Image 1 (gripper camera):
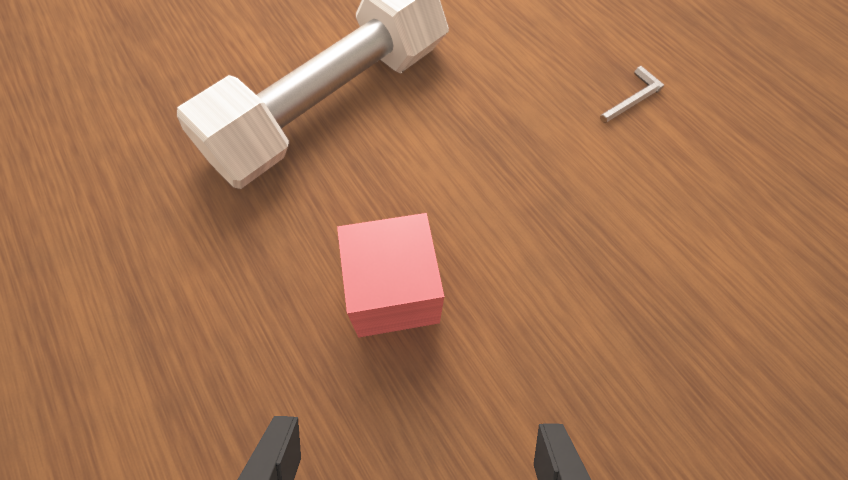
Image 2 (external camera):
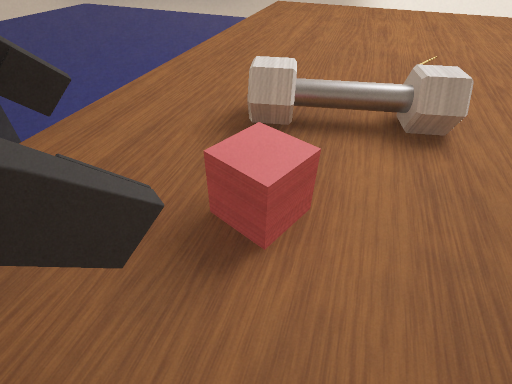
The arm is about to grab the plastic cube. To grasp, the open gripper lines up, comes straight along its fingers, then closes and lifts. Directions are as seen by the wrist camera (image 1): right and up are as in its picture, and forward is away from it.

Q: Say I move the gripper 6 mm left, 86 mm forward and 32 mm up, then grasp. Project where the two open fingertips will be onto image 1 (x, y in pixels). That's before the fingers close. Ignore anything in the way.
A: (334, 302) and (482, 306)

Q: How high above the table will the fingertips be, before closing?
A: 21 mm

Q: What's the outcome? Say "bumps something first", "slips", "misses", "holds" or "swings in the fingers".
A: holds

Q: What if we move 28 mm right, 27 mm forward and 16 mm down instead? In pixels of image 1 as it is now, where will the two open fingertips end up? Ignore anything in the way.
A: (393, 449) and (592, 455)
